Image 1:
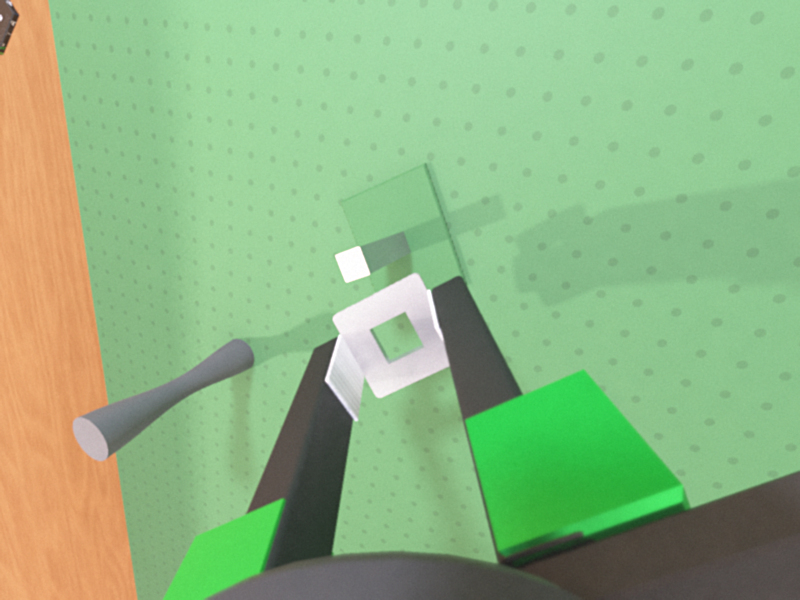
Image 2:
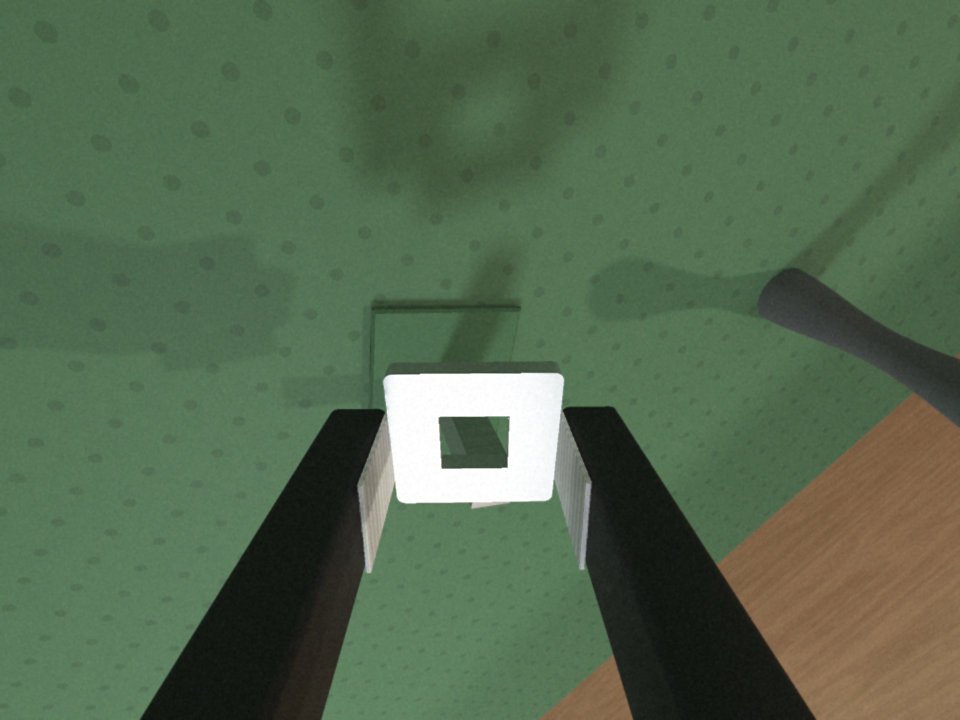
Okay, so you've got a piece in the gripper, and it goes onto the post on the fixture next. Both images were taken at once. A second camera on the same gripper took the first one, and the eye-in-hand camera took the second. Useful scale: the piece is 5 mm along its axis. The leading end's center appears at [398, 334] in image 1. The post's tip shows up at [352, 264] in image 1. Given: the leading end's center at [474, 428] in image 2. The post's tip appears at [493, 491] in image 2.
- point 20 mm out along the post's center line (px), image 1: [326, 276]
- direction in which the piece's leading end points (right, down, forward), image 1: [0.10, -0.19, 0.98]
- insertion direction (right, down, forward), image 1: [0.35, -0.29, 0.89]
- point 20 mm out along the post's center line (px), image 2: [520, 550]
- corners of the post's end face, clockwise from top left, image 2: [476, 478], [516, 473], [509, 502], [471, 508]
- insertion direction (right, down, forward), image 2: [-0.30, -0.53, 0.80]
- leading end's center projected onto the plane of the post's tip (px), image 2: [464, 406]
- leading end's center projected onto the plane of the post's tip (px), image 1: [405, 327]

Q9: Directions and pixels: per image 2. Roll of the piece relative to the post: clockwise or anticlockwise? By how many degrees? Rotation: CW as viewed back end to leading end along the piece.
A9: 8° anticlockwise

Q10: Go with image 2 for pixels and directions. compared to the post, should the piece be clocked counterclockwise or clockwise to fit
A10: clockwise

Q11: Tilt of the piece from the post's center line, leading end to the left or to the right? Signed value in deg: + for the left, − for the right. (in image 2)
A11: -15

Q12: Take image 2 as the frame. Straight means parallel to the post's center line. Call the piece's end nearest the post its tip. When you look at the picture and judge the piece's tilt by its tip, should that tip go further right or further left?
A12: The tip should go further left.

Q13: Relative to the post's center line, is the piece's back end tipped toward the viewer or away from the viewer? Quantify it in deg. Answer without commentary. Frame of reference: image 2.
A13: 7° toward

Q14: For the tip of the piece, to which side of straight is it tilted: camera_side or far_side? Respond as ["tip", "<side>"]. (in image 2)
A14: ["tip", "far_side"]

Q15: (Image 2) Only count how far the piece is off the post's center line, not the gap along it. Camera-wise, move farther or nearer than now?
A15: Farther

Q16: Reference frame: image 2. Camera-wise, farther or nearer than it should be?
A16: Nearer

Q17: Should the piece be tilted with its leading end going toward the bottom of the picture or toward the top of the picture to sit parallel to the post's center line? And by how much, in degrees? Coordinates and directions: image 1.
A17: 7° up

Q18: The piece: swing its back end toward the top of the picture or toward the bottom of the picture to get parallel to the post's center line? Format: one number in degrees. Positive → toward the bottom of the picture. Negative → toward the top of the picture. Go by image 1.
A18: 7
